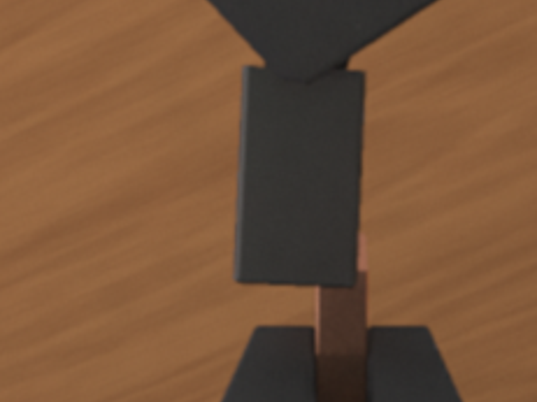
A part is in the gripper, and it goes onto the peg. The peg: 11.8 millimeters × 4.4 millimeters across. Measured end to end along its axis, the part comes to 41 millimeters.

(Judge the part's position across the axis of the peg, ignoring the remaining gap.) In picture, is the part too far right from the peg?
No
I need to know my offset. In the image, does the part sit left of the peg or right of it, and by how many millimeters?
Left of it, 3.7 mm
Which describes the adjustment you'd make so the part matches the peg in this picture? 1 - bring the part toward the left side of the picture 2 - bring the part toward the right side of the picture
2
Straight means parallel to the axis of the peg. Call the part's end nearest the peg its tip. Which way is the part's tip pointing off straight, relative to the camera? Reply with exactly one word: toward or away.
toward
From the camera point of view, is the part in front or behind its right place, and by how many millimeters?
In front, 9.5 mm
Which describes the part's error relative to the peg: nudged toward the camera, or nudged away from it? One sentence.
It's nudged toward the camera.
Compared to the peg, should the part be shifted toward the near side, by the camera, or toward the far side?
Toward the far side, 9.5 mm.
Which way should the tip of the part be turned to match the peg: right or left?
Right
